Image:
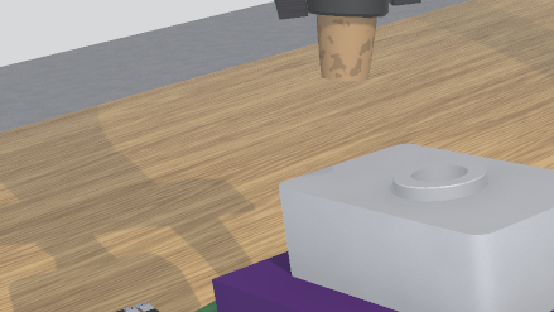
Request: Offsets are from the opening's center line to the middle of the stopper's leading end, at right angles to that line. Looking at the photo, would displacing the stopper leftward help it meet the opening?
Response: No
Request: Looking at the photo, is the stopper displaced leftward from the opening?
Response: Yes
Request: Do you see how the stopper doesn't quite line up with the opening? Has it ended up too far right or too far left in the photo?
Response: It's ended up too far left.
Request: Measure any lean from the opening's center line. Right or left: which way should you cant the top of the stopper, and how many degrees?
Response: Left, 8 degrees
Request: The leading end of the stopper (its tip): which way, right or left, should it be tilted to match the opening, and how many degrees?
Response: Right, 8°
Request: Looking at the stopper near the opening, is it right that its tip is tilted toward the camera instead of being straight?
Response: Yes
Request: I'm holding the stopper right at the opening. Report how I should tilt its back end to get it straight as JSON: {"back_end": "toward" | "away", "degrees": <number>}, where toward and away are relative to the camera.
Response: {"back_end": "toward", "degrees": 5}
